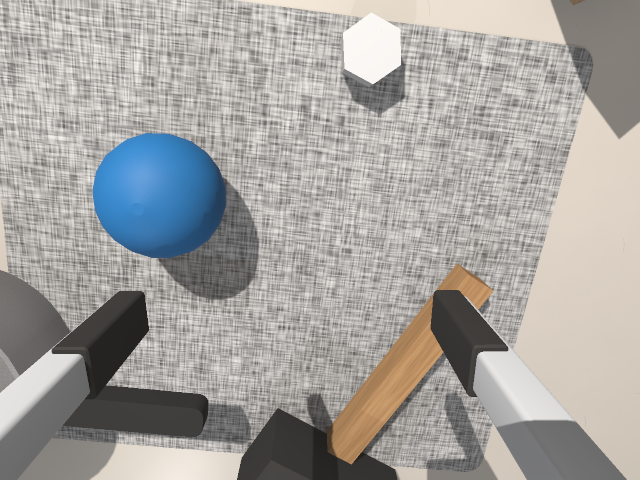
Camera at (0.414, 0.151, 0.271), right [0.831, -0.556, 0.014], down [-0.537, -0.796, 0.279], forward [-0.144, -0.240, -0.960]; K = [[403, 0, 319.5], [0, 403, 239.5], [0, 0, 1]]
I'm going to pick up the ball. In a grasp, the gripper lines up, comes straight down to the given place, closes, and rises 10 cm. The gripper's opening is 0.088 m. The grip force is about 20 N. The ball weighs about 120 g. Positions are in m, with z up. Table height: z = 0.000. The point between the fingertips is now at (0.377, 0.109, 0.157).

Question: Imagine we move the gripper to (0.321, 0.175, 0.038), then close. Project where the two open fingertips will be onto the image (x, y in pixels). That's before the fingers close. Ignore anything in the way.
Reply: (78, 180) and (233, 180)

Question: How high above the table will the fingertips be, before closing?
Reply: 0.038 m

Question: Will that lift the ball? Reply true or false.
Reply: true

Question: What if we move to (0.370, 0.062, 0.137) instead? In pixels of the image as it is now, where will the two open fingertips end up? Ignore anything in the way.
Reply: (233, 387) and (460, 385)

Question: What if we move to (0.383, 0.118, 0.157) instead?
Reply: (143, 276) and (434, 276)
